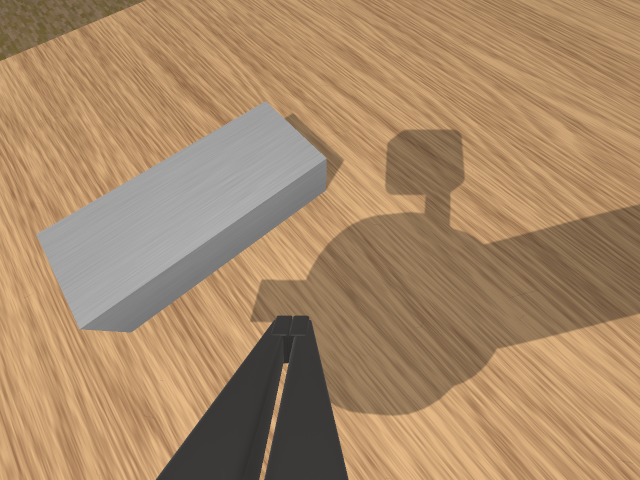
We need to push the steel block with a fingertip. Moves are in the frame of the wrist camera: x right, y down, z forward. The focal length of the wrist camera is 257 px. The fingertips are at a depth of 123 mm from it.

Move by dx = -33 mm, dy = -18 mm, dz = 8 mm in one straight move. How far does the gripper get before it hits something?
All the way

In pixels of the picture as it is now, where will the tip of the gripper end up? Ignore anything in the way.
[230, 288]

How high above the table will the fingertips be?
21 mm

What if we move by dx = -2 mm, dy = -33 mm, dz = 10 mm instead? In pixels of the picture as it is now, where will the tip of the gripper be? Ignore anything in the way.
[290, 257]

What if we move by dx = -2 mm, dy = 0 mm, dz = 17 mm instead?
[293, 317]

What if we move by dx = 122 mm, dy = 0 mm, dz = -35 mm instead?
[635, 362]

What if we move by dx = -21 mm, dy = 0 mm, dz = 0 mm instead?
[249, 328]
